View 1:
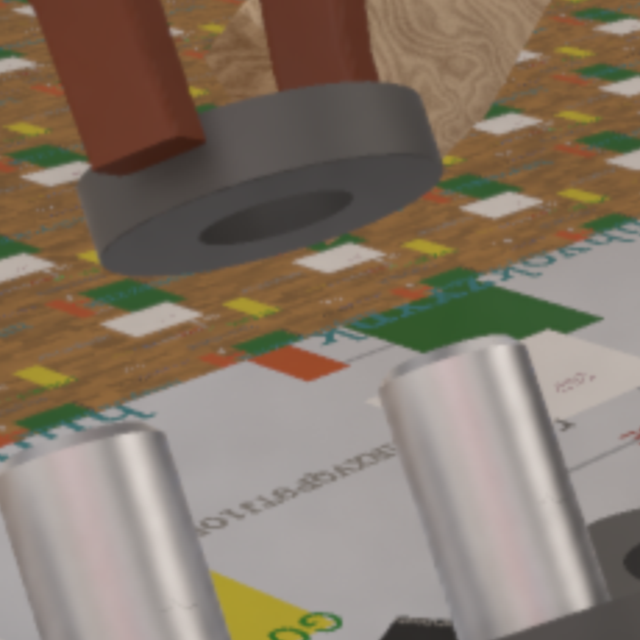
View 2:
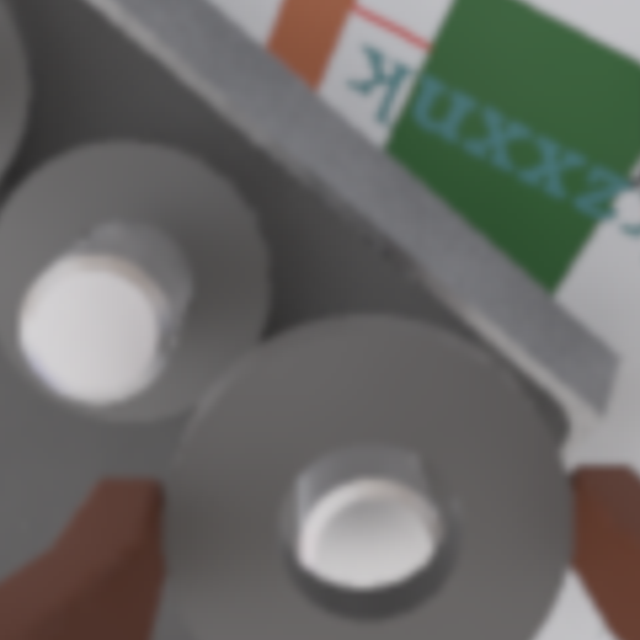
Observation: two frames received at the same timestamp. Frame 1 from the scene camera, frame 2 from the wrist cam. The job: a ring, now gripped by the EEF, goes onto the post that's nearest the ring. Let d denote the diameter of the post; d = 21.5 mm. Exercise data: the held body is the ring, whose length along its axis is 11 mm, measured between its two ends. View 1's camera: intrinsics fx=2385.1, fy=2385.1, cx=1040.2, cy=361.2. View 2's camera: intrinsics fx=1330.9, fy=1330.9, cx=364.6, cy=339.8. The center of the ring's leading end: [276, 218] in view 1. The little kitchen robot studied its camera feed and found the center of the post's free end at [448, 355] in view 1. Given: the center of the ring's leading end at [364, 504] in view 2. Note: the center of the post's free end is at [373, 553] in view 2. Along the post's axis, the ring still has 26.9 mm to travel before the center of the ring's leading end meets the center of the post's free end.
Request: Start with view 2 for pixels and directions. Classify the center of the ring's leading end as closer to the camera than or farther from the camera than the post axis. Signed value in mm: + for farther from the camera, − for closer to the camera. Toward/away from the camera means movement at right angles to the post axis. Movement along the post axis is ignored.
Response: -17
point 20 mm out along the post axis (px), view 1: [404, 223]
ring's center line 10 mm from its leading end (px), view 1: [255, 152]
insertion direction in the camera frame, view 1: [0.33, 0.94, -0.08]
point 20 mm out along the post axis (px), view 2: [383, 607]
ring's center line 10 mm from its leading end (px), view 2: [369, 531]
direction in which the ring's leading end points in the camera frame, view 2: [-0.06, -0.20, 0.98]
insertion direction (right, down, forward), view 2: [-0.06, -0.20, 0.98]
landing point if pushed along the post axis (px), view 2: [354, 444]
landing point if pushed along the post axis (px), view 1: [334, 396]
